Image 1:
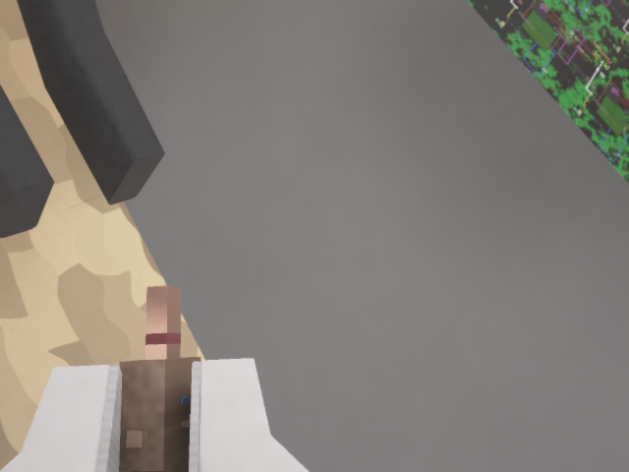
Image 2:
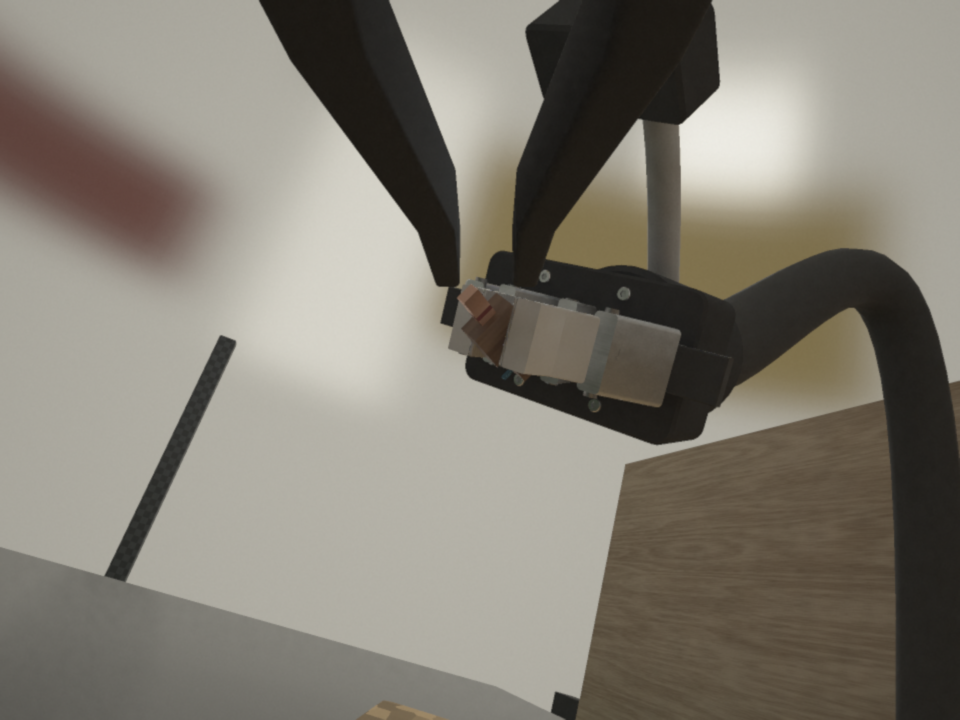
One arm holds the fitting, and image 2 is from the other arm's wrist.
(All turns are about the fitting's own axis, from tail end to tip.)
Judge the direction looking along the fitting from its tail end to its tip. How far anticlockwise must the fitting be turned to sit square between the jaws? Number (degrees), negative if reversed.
-18.7

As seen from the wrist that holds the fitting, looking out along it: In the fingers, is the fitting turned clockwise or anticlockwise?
anticlockwise
